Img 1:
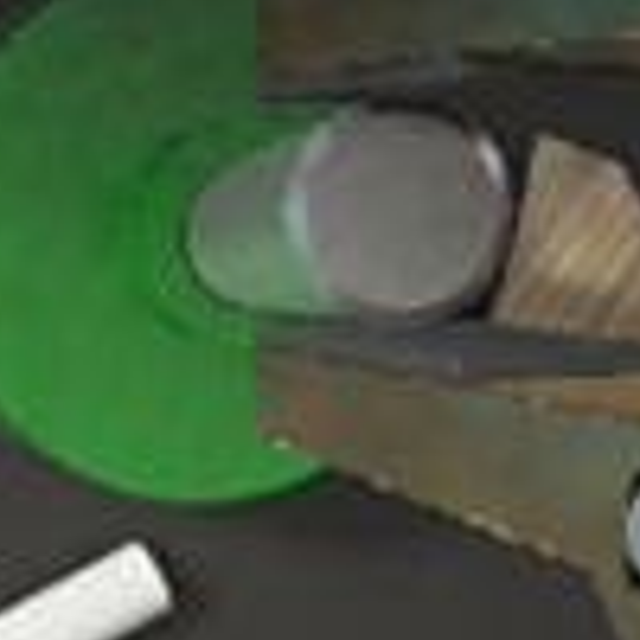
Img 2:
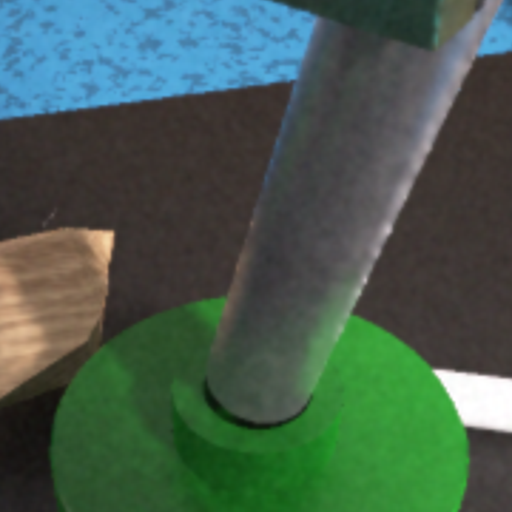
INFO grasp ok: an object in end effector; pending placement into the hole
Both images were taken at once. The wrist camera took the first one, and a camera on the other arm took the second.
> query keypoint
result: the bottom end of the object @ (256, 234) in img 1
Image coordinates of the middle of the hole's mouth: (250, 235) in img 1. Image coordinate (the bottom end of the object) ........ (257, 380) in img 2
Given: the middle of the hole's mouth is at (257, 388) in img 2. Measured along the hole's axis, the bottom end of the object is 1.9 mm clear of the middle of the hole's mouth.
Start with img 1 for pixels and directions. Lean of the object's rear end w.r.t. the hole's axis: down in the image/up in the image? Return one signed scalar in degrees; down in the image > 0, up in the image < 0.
-1

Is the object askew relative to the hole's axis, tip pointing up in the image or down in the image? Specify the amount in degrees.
1° down

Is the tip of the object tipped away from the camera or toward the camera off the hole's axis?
Away

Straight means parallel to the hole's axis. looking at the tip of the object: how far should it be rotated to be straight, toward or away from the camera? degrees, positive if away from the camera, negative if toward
-14°
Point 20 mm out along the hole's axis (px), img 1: (312, 238)
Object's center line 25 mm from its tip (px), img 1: (284, 229)
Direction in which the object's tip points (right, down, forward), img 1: [0.06, 0.04, 1.00]
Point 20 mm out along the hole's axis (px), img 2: (264, 294)
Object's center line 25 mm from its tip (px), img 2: (296, 281)
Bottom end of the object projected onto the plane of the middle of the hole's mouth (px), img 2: (256, 388)
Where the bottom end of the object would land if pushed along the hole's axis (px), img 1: (250, 234)
